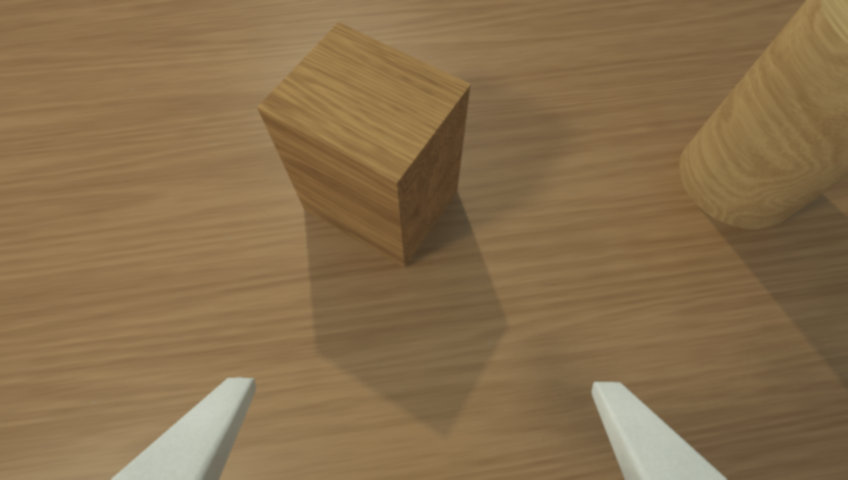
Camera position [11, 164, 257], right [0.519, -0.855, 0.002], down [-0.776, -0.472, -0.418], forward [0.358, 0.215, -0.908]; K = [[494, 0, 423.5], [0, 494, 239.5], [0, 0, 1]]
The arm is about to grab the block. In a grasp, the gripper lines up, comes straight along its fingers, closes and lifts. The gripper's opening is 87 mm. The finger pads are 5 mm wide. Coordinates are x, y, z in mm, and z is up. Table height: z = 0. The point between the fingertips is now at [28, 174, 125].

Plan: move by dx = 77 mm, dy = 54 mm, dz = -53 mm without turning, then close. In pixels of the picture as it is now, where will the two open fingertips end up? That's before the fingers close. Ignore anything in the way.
[310, 180] and [510, 182]

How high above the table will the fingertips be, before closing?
72 mm

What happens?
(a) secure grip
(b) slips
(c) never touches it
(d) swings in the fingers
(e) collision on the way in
b

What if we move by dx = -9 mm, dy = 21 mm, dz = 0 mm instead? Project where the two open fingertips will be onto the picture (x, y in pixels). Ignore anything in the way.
[170, 368] and [503, 372]

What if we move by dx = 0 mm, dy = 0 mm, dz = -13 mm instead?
[270, 391] and [577, 394]
